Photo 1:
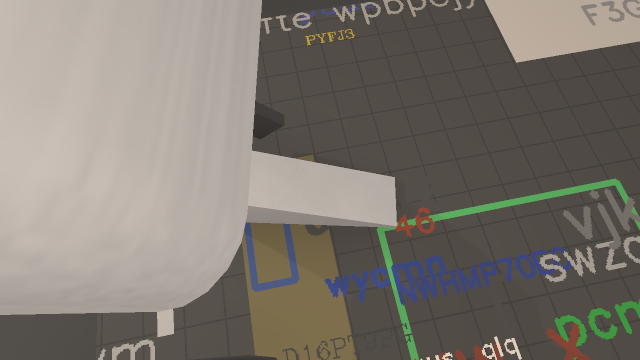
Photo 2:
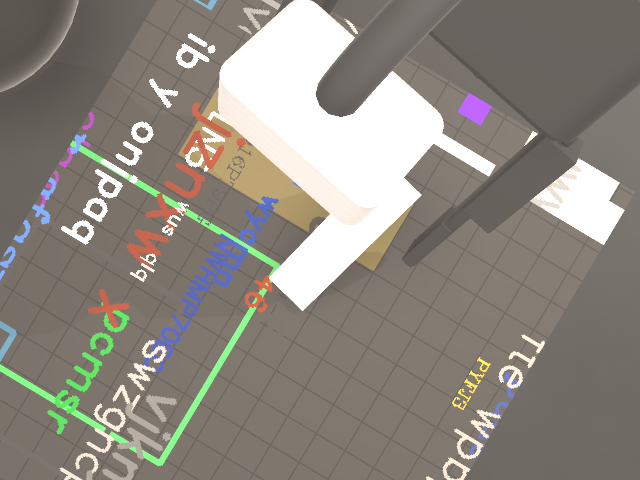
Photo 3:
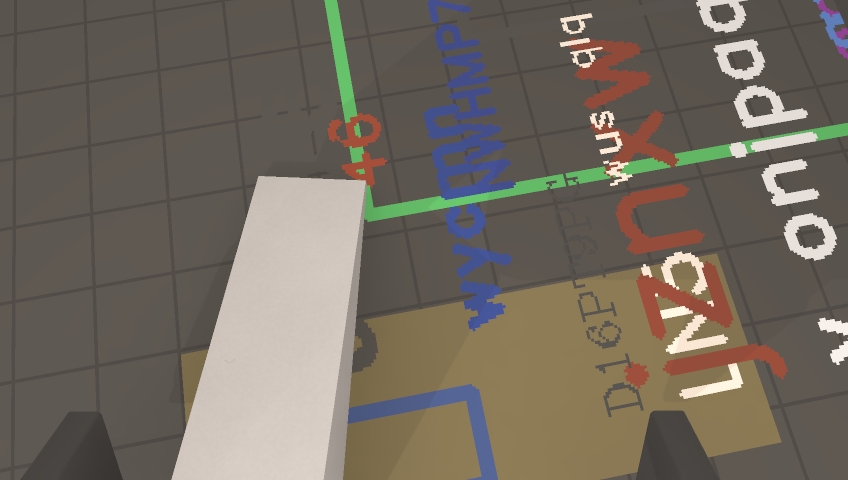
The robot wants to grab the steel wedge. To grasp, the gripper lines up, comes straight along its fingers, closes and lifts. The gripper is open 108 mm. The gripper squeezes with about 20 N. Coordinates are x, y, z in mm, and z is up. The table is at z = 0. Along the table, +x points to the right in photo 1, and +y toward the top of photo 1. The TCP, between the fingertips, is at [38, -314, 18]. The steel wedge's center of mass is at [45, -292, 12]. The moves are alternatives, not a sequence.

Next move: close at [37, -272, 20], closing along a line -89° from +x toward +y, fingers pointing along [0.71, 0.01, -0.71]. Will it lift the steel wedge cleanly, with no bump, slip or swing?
Yes

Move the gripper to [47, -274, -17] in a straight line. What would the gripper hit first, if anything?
The table

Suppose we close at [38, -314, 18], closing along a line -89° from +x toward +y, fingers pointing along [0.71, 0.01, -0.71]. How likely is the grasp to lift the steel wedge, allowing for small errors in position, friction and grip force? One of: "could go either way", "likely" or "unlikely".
likely

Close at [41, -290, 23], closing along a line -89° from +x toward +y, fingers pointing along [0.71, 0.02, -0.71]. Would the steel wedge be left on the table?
No.

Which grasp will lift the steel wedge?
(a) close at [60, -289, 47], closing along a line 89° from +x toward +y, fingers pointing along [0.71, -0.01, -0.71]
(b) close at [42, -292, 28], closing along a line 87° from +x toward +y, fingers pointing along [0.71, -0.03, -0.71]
(b)

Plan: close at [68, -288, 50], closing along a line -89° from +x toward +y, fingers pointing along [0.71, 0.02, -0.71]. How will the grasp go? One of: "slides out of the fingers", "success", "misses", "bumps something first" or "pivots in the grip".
misses

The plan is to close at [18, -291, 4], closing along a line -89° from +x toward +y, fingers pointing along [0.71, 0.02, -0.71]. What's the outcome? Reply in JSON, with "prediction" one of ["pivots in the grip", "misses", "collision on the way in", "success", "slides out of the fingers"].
{"prediction": "collision on the way in"}

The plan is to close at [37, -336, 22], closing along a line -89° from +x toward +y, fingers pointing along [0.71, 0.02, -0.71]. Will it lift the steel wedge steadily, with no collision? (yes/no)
no

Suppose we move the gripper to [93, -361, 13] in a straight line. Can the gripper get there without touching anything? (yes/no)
no
